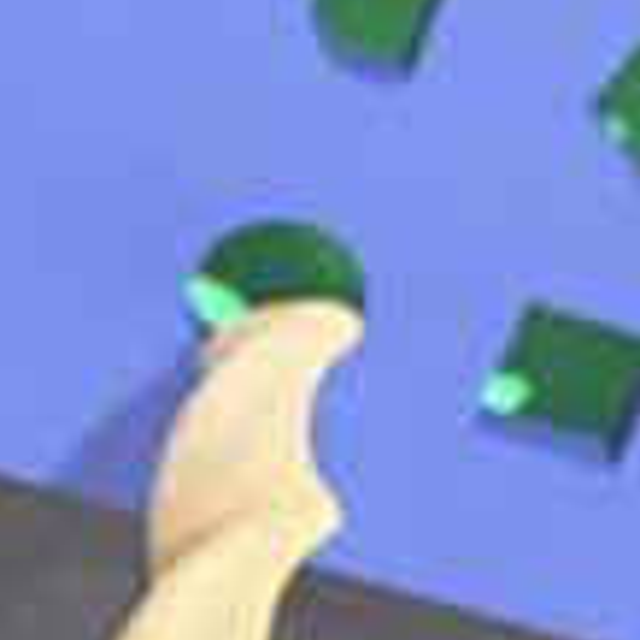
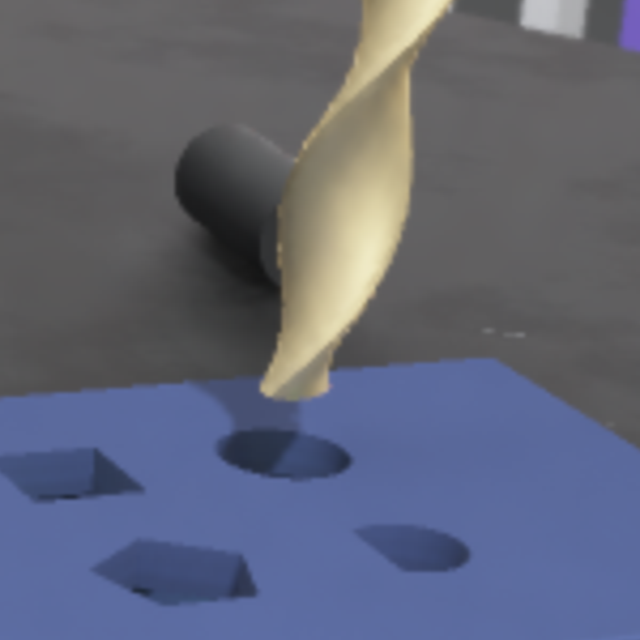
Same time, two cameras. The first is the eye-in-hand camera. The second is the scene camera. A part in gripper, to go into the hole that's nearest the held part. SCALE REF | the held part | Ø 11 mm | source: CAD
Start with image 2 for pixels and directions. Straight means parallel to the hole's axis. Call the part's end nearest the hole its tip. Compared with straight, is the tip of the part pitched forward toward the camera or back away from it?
The tip is pitched forward toward the camera.
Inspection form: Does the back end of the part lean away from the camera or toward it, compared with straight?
The back end leans 2° away from the camera.
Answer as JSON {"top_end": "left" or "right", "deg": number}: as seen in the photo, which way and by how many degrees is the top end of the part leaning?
{"top_end": "right", "deg": 9}
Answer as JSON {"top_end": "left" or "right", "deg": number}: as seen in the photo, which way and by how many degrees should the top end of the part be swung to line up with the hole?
{"top_end": "left", "deg": 9}
